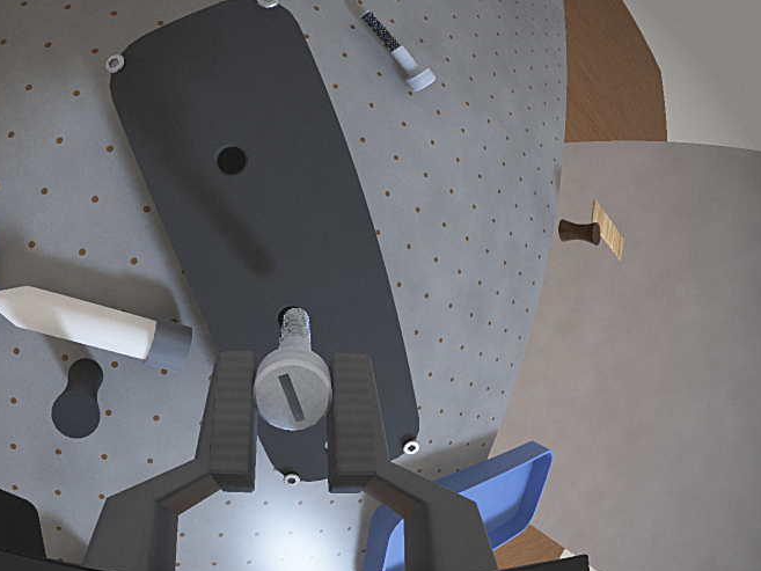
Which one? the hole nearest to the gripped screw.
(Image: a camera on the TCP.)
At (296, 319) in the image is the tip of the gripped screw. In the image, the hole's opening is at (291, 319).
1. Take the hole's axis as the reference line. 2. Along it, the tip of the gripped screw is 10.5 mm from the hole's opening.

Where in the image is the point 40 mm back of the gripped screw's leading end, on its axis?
(293, 377)

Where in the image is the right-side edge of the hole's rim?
(305, 319)

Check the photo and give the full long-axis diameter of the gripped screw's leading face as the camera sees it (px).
25 px

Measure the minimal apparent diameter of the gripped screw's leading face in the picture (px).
24 px

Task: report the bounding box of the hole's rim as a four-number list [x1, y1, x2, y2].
[277, 306, 305, 332]

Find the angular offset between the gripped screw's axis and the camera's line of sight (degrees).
17°

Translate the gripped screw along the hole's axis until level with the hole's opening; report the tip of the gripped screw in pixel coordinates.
(295, 309)

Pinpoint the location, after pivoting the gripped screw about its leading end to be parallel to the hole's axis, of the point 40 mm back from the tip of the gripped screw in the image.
(297, 381)

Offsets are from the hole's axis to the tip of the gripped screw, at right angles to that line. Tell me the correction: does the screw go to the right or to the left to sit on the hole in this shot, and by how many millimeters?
To the left, 1.5 millimeters

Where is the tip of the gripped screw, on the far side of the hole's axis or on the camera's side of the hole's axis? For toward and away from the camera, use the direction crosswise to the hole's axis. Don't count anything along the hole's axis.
camera's side

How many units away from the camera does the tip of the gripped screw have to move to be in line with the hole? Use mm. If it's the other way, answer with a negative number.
3.5

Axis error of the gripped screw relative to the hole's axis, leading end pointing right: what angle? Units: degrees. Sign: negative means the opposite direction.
1

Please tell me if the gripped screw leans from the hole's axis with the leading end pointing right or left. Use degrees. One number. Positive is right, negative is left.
1

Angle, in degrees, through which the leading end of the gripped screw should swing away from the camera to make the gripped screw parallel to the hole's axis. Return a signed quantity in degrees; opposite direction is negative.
-1

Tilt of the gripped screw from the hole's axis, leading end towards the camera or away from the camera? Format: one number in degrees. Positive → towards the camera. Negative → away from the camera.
-1
